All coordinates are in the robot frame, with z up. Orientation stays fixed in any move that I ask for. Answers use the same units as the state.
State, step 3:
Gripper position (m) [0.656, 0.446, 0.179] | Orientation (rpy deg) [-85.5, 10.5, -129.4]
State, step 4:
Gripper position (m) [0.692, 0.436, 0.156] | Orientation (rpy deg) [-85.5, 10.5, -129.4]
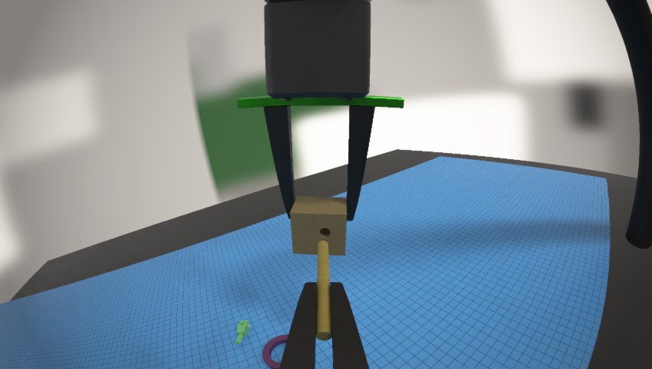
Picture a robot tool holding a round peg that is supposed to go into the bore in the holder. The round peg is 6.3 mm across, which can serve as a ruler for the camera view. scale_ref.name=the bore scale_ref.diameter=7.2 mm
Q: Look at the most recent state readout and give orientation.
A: [-85.5, 10.5, -129.4]
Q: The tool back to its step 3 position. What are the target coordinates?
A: [0.656, 0.446, 0.179]
